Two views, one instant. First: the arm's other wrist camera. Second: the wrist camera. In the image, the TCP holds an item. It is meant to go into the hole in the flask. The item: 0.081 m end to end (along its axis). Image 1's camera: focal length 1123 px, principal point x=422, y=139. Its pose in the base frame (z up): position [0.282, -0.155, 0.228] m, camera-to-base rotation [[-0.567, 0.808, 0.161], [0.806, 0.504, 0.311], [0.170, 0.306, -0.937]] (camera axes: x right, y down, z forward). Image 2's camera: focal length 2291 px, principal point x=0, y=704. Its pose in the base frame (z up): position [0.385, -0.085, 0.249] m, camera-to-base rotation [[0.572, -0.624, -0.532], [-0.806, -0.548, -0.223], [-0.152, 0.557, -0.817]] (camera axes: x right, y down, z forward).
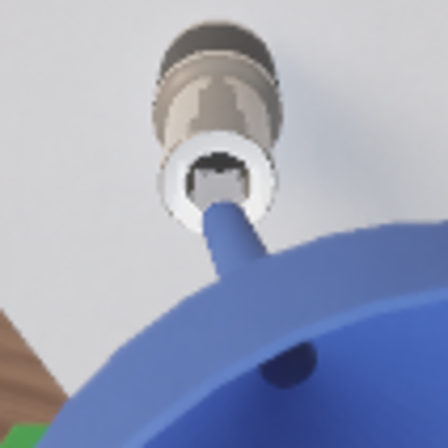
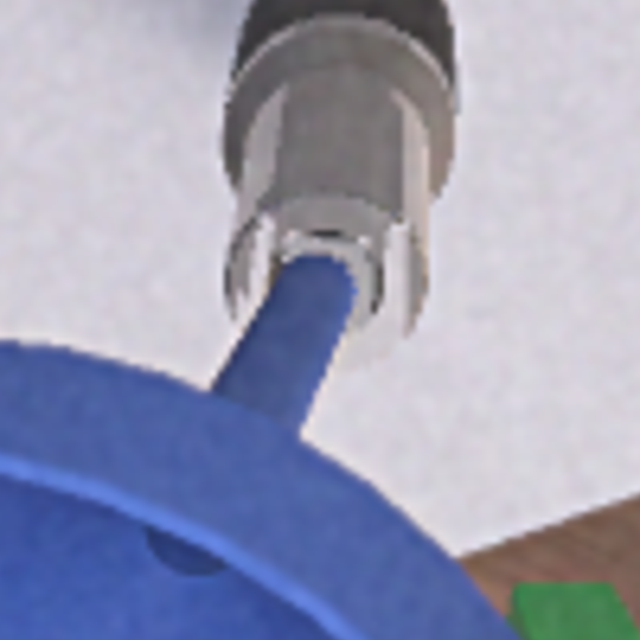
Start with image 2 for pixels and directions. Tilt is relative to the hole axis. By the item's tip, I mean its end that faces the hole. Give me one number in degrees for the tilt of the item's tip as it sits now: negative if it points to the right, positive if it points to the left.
-9°
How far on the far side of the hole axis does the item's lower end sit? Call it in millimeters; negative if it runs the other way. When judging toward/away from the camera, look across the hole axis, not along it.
-2.7
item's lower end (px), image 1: x=224, y=222
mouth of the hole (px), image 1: x=218, y=184
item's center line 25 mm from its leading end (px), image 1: x=262, y=306
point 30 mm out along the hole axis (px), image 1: x=218, y=279
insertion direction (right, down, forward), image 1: [-0.17, -0.31, 0.94]
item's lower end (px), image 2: x=316, y=290
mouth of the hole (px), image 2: x=324, y=285
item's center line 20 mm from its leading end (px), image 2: x=256, y=408
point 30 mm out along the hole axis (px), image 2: x=308, y=471
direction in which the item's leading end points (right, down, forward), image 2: [0.31, -0.53, 0.79]
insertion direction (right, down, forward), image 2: [0.15, -0.56, 0.82]
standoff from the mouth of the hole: 7.1 mm
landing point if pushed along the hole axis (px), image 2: x=320, y=252
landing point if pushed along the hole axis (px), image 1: x=223, y=202
